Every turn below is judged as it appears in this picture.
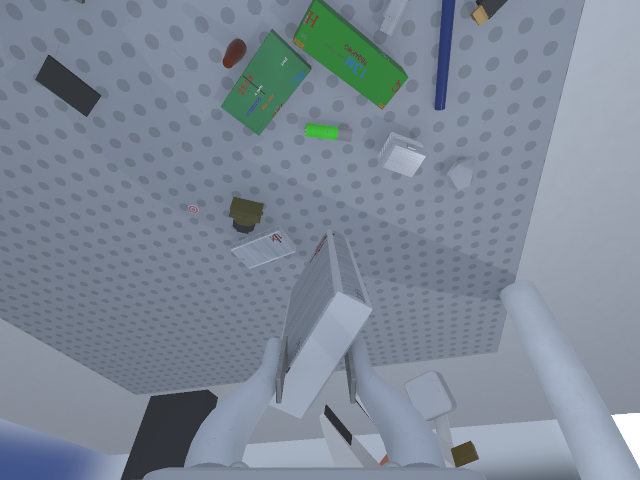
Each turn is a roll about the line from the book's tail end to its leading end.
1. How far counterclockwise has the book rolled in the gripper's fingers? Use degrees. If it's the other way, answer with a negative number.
-29

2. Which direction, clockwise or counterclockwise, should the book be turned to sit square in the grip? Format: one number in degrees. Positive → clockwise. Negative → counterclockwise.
-29
